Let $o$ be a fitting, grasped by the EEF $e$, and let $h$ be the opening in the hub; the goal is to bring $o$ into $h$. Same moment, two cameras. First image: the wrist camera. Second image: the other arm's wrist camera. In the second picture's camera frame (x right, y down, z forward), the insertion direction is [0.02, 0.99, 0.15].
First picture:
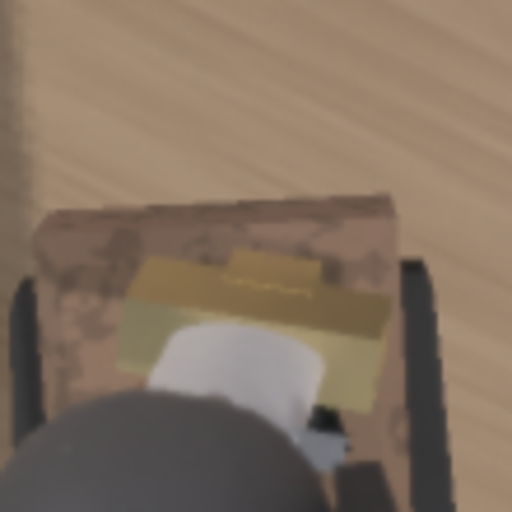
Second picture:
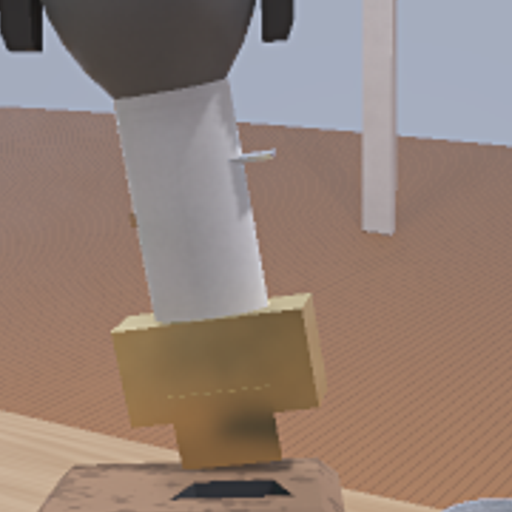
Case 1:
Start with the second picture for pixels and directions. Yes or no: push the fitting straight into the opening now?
No. Swing the fitting's rear end 8 degrees to the right and 7 degrees further from the camera, pivoting on its leading end. Roll it 11 degrees anticlockwise, as seen from its rear end. Shift the fitting 0.8 mm to the left and 11.2 mm nearer to the camera. Then guide it straight in.
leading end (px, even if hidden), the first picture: (274, 289)
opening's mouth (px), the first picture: (278, 412)
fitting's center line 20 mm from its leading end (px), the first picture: (239, 373)
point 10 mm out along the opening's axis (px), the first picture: (278, 442)
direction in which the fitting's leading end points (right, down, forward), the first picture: [0.07, -0.28, 0.96]
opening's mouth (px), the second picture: (232, 489)
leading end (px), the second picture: (238, 454)
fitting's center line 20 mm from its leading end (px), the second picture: (204, 277)
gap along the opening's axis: 1.2 mm
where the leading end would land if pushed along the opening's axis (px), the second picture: (239, 465)
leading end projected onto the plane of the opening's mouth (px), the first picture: (275, 287)
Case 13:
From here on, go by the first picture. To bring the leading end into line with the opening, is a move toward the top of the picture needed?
no
